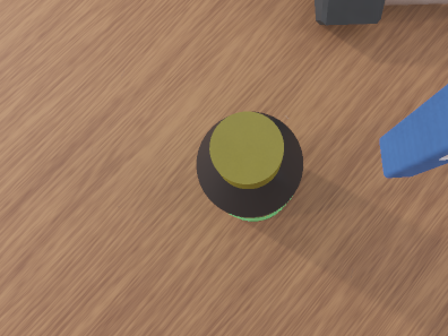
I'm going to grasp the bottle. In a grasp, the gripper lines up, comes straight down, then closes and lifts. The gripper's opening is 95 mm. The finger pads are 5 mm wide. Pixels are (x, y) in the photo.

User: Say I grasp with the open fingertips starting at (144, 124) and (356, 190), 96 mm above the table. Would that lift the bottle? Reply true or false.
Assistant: true
